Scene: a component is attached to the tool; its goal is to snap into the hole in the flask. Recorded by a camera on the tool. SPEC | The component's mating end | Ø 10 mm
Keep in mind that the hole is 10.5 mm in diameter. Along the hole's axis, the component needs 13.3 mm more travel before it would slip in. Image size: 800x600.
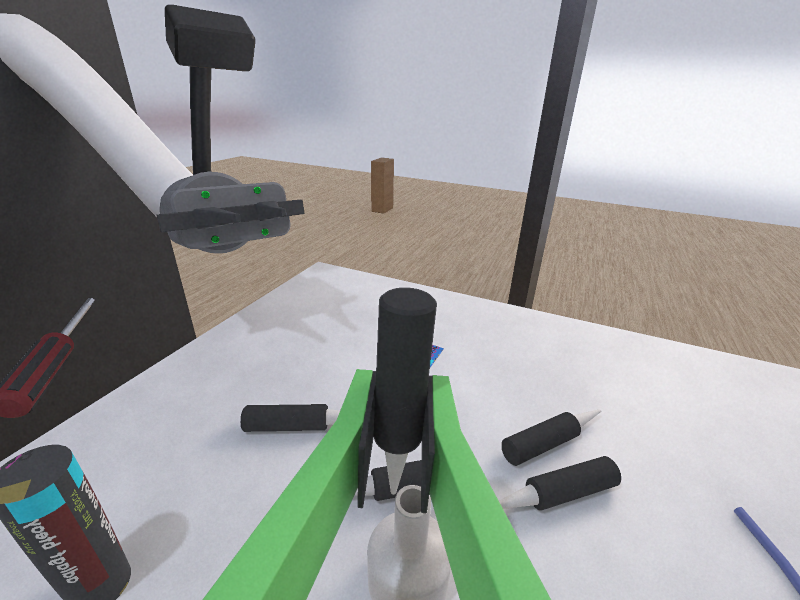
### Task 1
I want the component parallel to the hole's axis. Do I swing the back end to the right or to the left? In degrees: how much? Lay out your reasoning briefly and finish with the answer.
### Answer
Tip at (393, 491)
50 mm back along its center line: (401, 381)
If it were straight, that would be at (396, 386)
The difference has a component of 5.1 px to the right
At about 3.28 px/mm, that's 5.1 / 3.28 = 1.6 mm
Its back end leans asin(1.6 / 50) = 2° that way, so its tip points to the left
Final answer: 2 deg left
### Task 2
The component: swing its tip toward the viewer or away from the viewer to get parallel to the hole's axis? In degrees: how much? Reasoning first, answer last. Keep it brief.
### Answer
Tip at (393, 491)
50 mm back along its center line: (401, 381)
If it were straight, that would be at (396, 386)
The difference has a component of 5.2 px away from the viewer
At about 2.22 px/mm, that's 5.2 / 2.22 = 2.3 mm
Its back end leans asin(2.3 / 50) = 3° that way, so its tip points toward the viewer
Final answer: 3 deg away
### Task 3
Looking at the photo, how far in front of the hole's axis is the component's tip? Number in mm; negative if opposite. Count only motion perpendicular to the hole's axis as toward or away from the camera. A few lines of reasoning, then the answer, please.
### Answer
Tip at (393, 491), hole at (413, 500)
Gap along the axis ≈ 13.3 mm
Pushed straight in, it lands at (392, 514)
Its miss has a component of 14.8 px toward the viewer
Scale that way ≈ 2.47 px/mm
Offset = 14.8 / 2.47 = 6.0 mm
Final answer: +6.0
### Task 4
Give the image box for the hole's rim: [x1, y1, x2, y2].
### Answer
[399, 488, 426, 513]
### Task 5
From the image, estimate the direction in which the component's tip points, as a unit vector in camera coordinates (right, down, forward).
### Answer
[-0.07, 0.90, 0.44]
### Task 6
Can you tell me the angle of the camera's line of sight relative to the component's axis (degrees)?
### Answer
38
